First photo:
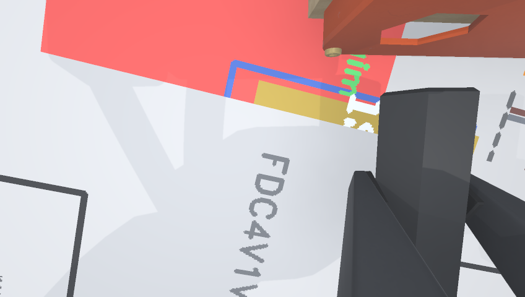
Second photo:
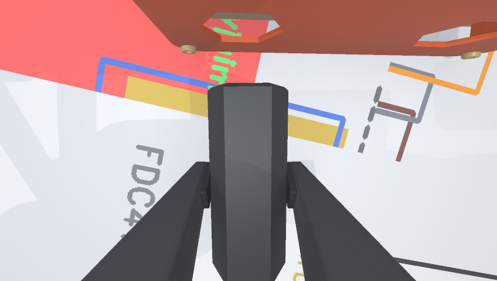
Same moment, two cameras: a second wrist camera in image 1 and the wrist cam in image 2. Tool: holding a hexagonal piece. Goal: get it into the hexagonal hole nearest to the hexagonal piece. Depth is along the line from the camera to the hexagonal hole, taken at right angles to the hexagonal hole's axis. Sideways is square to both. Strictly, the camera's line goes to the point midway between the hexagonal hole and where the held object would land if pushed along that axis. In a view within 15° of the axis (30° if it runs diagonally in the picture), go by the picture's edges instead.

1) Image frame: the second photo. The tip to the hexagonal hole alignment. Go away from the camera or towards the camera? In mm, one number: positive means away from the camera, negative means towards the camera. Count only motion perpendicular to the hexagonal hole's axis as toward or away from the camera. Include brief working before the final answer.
The second photo: tip at x=247, y=87, hexagonal hole at x=241, y=30
The first photo: tip at x=423, y=92, hexagonal hole at x=425, y=32
Let g be the gap along the axis, d the offset away from the second photo's camera, and s the offset to the right in the second photo
s ≈ 2.1 mm
In the second photo it looks 17.4 mm out along the axis: 0.94 g + 0.33 d = 17.4
In the first photo it looks 1.0 mm across the axis (right is positive): -0.58 d + 0.82 s = 1.0
Solving: g = 18.1 mm, d = 1.2 mm
Final answer: -1.2

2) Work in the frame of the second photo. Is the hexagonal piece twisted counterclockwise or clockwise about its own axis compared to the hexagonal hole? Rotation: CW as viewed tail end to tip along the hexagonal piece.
Counterclockwise

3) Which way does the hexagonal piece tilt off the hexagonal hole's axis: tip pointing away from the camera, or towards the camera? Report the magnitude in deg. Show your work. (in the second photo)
Tip at x=247, y=87
50 mm back along its center line: x=248, y=224
If it were straight, that would be at x=247, y=223
The difference has a component of 0.9 px towards the camera
At about 1.41 px/mm, that's 0.9 / 1.41 = 0.6 mm
Its tail end leans asin(0.6 / 50) = 1° that way, so its tip points away from the camera
Final answer: Away, 1°

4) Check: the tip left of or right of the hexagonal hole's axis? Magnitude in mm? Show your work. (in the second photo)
Tip at x=247, y=87, hexagonal hole at x=241, y=30
Gap along the axis ≈ 18.0 mm
Pushed straight in, it lands at x=247, y=31
Its miss has a component of 6.3 px right
Scale that way ≈ 3.05 px/mm
Offset = 6.3 / 3.05 = 2.1 mm
Final answer: Right, 2.1 mm
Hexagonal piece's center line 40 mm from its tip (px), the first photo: x=413, y=210
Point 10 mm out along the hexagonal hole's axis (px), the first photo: x=422, y=65
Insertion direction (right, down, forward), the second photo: [0.00, -0.99, -0.14]
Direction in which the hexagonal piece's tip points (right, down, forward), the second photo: [-0.01, -0.99, -0.13]
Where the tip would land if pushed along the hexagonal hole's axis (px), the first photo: x=428, y=33

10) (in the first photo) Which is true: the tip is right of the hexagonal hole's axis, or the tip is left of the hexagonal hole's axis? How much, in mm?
Right, 0.9 mm

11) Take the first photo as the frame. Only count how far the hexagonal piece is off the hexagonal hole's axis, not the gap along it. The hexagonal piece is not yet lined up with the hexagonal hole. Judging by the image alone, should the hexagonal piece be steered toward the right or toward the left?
Toward the left

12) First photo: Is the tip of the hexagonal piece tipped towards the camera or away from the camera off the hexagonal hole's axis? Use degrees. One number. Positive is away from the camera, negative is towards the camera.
0
